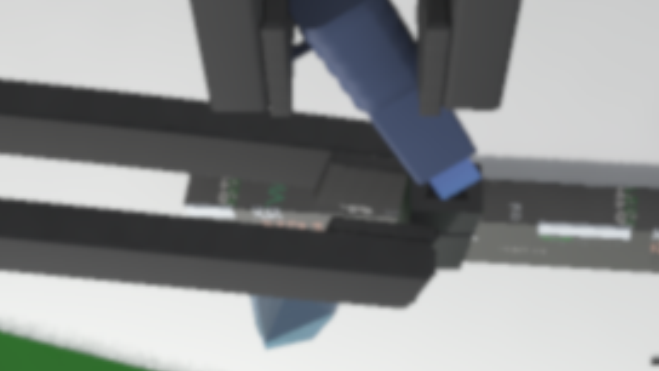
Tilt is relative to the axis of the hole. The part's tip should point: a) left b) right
a

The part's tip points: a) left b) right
b

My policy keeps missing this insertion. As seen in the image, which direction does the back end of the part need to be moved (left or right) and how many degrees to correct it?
Right, 24 degrees

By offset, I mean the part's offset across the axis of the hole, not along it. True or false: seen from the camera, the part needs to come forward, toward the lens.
False

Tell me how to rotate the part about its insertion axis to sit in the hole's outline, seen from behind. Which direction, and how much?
Clockwise, 24 degrees

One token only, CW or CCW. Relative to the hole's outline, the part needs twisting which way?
CW

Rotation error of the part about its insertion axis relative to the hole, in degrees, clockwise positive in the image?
-24
